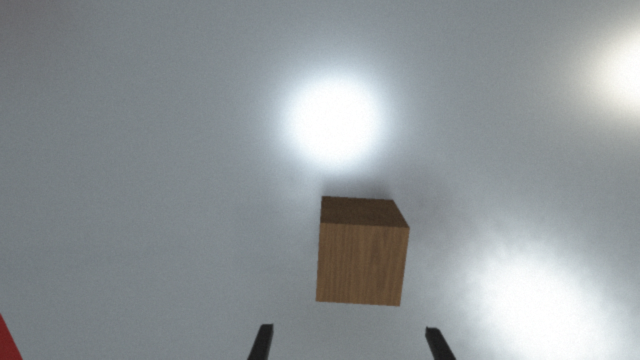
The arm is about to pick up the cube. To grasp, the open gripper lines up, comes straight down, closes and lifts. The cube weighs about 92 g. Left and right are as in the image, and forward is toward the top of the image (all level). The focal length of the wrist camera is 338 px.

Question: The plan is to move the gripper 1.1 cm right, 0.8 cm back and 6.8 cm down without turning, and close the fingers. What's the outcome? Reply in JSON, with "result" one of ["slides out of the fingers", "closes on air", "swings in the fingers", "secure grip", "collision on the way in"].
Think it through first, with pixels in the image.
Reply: Open fingertips: [308, 264] and [411, 266]
Their height above the table: 5.1 cm
Way in: clear.
The fingers overlap it by 0.3 cm from their tips.
Width at the pads: 5.3 cm
Once gripped, the pads press on it head-on.
Weight: about 92 g
Center of mass: [357, 246], 0.2 cm horizontally from the middle of where it's gripped
The pads can hold that.
Answer: {"result": "secure grip"}

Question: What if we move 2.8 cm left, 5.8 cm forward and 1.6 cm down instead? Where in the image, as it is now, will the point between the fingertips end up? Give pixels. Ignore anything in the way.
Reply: [285, 186]

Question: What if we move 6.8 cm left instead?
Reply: [189, 326]

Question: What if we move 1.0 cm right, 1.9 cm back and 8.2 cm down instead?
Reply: [355, 271]

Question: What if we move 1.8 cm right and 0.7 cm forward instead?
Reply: [392, 315]

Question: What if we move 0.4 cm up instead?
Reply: [349, 335]

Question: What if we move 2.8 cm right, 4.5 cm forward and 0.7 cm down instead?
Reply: [420, 225]

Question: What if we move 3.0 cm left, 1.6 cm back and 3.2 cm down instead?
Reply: [288, 312]
